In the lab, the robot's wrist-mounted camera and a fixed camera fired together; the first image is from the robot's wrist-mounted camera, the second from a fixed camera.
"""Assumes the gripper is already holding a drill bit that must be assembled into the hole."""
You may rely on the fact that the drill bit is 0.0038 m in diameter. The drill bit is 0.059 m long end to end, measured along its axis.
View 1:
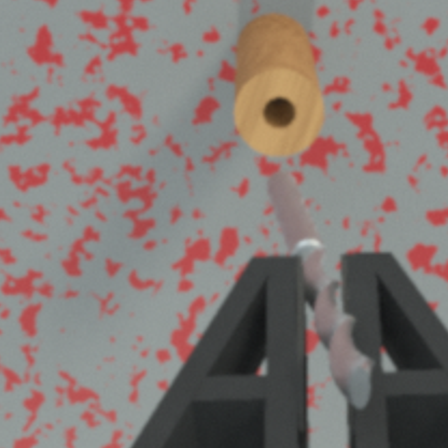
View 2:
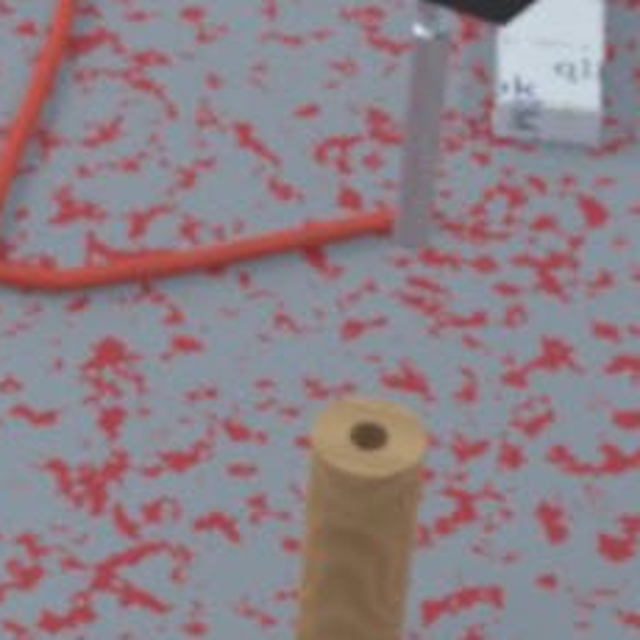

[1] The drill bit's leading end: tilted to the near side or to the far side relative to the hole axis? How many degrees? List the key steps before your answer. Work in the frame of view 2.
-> Leading end at (411, 243)
20 mm back along its center line: (427, 79)
If it were straight, that would be at (428, 89)
The difference has a component of 10.9 px to the far side
At about 5.98 px/mm, that's 10.9 / 5.98 = 1.8 mm
Its tail end leans asin(1.8 / 20) = 5° that way, so its leading end points to the near side
So: near side, 5°

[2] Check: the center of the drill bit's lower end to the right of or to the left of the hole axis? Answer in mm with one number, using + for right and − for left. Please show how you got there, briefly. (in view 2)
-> Leading end at (411, 243), hole at (369, 435)
Gap along the axis ≈ 28.3 mm
Pushed straight in, it lands at (389, 438)
Its miss has a component of 19.9 px right
Scale that way ≈ 9.03 px/mm
Offset = 19.9 / 9.03 = 2.2 mm
So: 2.2

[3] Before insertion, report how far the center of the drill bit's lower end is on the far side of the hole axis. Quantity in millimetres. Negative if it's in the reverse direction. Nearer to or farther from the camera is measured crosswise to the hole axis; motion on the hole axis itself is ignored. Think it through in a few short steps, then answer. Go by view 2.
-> View 2: leading end at (411, 243), hole at (369, 435)
View 1: leading end at (280, 185), hole at (279, 113)
Let g be the gap along the axis, d the offset away from view 2's camera, and s the offset to the right in view 2
s ≈ 2.2 mm
In view 2 it looks 20.5 mm out along the axis: 0.73 g + 0.69 d = 20.5
In view 1 it looks -0.6 mm across the axis (right is positive): 0.97 d - 0.25 s = -0.6
Solving: g = 28.1 mm, d = -0.1 mm
So: -0.1
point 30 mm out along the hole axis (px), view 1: (284, 172)
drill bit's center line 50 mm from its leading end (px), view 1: (344, 347)
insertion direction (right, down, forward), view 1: [0.01, -0.21, 0.98]
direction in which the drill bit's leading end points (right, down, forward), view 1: [-0.08, -0.21, 0.97]
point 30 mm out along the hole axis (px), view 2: (391, 228)
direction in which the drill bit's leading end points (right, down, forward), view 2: [-0.01, 0.79, 0.61]
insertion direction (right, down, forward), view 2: [0.00, 0.73, 0.68]
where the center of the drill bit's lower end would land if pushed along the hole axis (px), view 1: (276, 127)
